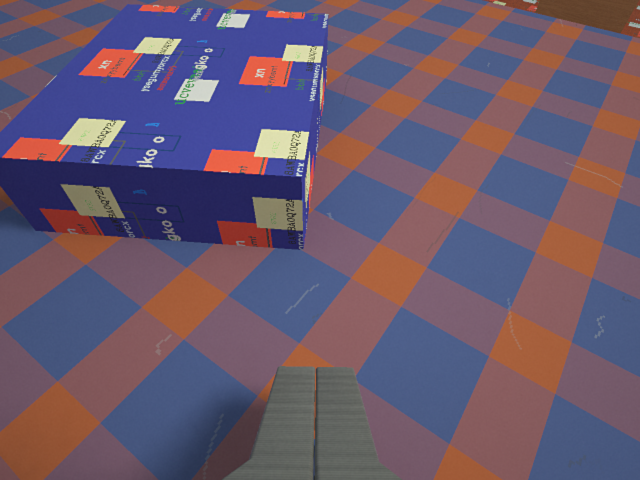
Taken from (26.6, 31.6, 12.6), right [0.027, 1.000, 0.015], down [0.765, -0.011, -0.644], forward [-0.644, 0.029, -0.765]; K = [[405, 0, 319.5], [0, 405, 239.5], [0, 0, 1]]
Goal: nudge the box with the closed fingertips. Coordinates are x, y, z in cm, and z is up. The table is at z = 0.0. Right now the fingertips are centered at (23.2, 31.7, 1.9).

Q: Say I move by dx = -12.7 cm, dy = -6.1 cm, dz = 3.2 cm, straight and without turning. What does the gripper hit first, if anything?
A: The box

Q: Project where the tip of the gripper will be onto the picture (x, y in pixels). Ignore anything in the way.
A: (154, 51)
